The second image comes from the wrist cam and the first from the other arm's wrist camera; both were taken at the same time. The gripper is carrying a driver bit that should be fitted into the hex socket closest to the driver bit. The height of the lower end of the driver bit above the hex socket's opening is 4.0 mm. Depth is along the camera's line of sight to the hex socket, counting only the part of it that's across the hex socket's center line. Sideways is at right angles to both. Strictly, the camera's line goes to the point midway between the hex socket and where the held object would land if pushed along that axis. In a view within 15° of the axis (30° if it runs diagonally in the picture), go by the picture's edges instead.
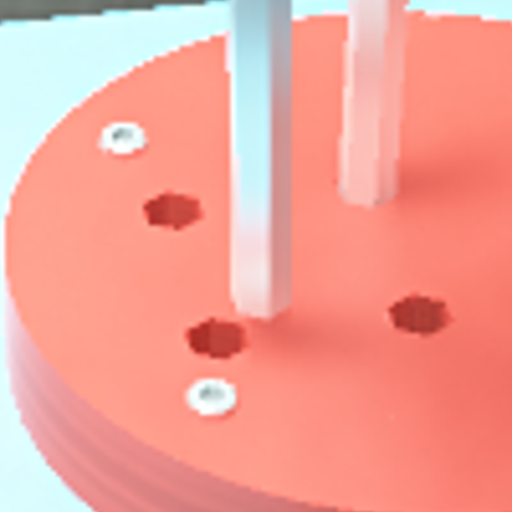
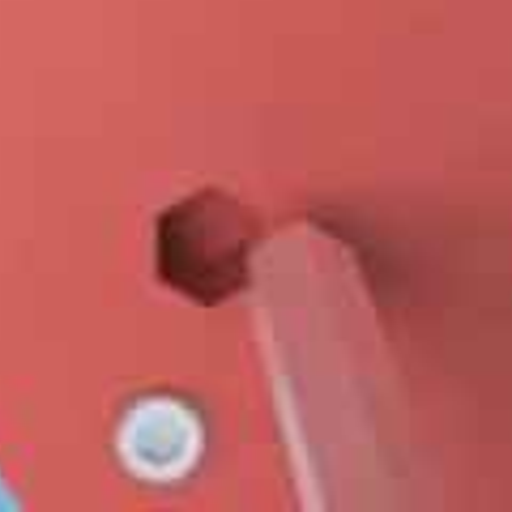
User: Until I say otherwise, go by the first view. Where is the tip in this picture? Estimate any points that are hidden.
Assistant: (261, 302)
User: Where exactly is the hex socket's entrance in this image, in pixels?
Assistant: (217, 338)
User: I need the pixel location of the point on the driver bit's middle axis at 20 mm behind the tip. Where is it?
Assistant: (260, 130)
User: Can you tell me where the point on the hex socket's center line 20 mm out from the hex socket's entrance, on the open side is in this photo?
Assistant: (222, 162)
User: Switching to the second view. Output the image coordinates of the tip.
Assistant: (299, 274)
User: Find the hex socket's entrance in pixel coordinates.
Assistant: (210, 246)
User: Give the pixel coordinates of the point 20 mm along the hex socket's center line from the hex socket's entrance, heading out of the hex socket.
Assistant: (267, 374)
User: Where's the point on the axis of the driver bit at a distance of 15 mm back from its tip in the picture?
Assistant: (336, 388)
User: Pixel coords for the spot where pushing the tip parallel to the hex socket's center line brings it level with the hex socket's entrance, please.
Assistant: (287, 251)
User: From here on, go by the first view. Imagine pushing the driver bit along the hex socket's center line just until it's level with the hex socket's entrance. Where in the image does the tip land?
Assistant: (259, 336)
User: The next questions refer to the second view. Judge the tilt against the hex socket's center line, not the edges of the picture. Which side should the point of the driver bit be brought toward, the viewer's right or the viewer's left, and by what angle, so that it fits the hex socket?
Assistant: The viewer's left, 3°
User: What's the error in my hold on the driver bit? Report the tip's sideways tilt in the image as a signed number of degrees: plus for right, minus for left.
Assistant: 3°
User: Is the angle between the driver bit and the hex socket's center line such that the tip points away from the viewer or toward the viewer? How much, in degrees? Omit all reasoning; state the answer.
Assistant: 1° toward
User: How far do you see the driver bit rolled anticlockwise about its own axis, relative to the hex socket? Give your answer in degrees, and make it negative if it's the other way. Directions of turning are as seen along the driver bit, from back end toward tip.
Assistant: 0
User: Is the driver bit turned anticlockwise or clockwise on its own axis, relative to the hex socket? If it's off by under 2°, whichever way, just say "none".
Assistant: none
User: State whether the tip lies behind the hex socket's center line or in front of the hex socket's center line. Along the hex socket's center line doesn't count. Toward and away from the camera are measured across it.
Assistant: Behind
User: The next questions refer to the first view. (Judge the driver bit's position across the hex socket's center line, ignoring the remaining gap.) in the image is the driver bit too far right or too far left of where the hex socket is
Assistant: too far right
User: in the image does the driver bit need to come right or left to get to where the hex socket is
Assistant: left
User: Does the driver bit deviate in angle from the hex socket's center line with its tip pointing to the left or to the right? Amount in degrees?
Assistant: 2° right
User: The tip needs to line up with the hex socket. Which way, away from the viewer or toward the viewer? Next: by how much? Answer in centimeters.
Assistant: 0.1 cm toward
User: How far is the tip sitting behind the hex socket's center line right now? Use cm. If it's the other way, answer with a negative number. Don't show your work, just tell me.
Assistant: 0.1
